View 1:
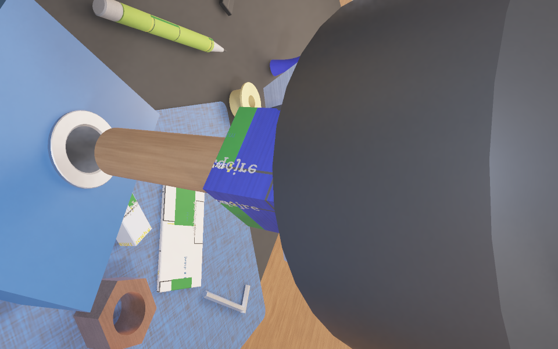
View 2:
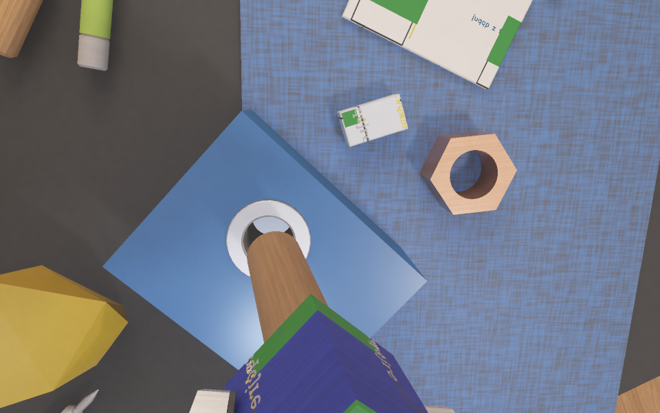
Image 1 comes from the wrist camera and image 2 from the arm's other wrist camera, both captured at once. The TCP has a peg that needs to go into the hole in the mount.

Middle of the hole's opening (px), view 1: (88, 149)
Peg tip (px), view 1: (116, 151)
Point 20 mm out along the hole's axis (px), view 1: (120, 144)
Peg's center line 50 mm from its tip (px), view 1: (204, 163)
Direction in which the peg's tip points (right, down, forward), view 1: [-0.86, -0.12, 0.49]
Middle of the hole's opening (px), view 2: (268, 241)
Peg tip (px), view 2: (274, 256)
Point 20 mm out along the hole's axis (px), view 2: (266, 257)
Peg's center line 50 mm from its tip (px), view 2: (298, 329)
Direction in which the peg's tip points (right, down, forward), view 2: [-0.25, -0.32, 0.91]
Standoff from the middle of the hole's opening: 17 mm
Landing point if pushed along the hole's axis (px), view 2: (275, 243)
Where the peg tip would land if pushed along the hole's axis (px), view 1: (89, 155)
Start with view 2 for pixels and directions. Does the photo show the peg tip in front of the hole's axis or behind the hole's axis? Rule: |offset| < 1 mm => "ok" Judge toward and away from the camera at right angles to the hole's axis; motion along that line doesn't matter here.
ok
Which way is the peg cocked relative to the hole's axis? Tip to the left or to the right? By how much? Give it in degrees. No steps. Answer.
Left, 10°
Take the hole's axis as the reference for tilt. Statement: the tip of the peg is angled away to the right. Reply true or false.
false
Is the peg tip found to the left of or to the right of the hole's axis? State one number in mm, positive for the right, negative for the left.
3
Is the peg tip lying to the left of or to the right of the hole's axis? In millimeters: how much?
Right, 3 mm
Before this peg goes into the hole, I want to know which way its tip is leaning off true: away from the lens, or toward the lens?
Toward the lens
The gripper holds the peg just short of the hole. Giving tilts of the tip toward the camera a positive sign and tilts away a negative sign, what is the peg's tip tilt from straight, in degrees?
+5°
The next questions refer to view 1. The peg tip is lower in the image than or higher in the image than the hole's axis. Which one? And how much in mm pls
Lower, 3 mm
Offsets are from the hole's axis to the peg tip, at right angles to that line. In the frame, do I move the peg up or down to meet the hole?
up
